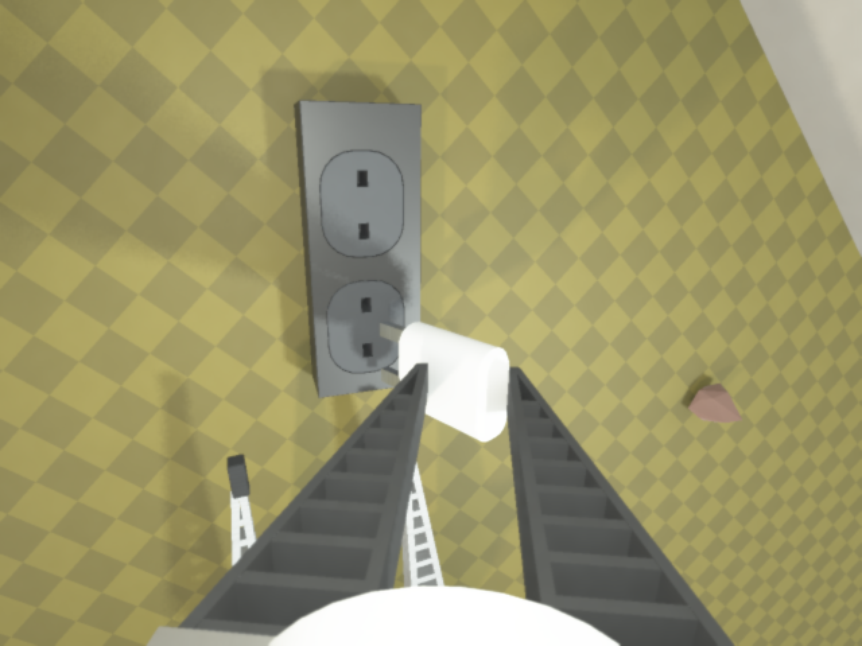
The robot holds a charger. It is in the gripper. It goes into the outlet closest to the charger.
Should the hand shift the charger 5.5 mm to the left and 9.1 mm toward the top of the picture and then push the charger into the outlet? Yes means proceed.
No. Tilt the charger's rear end 26° to the left, pivoting on its tip. Then make that move, and slide it straight in.
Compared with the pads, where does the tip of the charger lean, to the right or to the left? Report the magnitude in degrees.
Left, 49°
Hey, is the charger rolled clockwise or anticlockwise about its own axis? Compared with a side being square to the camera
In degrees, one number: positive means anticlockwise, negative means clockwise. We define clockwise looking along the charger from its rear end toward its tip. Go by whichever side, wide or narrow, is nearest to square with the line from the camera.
+32
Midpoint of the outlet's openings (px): (366, 327)
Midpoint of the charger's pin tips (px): (383, 350)
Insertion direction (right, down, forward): [-0.32, -0.30, 0.90]
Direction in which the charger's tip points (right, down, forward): [-0.70, -0.22, 0.68]
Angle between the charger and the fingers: 49°
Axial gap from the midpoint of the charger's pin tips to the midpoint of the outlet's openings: 7.8 mm
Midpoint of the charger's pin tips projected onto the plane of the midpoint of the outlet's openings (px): (379, 344)
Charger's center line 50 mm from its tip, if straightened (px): (415, 399)
